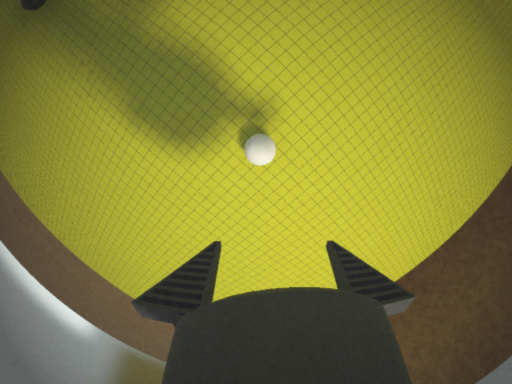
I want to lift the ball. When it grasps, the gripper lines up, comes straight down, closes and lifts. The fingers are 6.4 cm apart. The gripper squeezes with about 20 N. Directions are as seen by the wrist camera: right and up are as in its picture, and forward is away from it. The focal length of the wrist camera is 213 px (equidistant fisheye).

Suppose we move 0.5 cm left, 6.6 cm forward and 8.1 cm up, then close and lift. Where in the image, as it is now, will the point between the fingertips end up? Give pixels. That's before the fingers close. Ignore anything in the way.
(262, 137)

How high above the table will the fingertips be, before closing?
1.8 cm

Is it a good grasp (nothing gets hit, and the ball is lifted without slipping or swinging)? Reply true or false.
false

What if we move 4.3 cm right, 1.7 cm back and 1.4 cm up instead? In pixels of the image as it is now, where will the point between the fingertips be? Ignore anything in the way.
(355, 224)

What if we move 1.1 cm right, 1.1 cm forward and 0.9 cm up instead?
(290, 226)

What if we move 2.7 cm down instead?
(273, 286)

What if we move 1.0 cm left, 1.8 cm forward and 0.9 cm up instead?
(257, 225)
